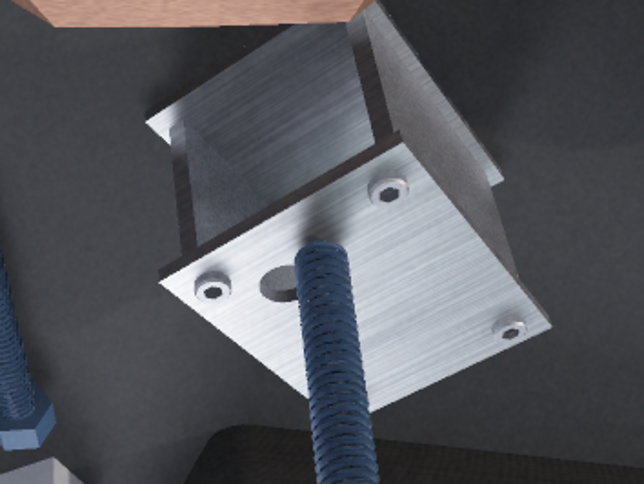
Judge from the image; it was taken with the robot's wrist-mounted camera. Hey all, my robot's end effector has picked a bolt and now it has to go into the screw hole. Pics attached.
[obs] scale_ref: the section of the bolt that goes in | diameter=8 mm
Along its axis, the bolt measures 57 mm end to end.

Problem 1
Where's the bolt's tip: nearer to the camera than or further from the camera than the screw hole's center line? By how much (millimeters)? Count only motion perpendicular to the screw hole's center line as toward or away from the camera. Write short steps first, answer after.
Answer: Leading end at [320, 257], screw hole at [287, 284]
Gap along the axis ≈ 1.5 mm
Pushed straight in, it lands at [319, 250]
Its miss has a component of 27.4 px nearer to the camera
Scale that way ≈ 4.55 px/mm
Offset = 27.4 / 4.55 = 6.0 mm
=> Nearer, 6.0 mm

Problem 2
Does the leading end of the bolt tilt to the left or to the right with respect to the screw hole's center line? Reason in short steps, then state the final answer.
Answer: Leading end at [320, 257]
30 mm back along its center line: [342, 433]
If it were straight, that would be at [353, 431]
The difference has a component of 11.9 px to the left
At about 7.76 px/mm, that's 11.9 / 7.76 = 1.5 mm
Its back end leans asin(1.5 / 30) = 3° that way, so its leading end points to the right
=> Right

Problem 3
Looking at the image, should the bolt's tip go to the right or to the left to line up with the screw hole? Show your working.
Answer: Leading end at [320, 257], screw hole at [287, 284]
Gap along the axis ≈ 1.5 mm
Pushed straight in, it lands at [319, 250]
Its miss has a component of 37.8 px to the right
Scale that way ≈ 6.84 px/mm
Offset = 37.8 / 6.84 = 5.5 mm
=> Left

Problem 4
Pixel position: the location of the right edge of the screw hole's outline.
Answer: [314, 278]

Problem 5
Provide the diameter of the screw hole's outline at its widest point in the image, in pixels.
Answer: 57 px

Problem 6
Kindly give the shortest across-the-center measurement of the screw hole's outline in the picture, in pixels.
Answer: 37 px

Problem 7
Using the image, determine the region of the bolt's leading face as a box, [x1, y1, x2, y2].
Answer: [294, 239, 347, 275]

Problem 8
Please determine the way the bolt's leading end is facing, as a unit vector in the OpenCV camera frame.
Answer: [-0.08, -0.84, 0.53]

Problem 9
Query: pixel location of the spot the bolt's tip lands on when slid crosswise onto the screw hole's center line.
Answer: [288, 291]
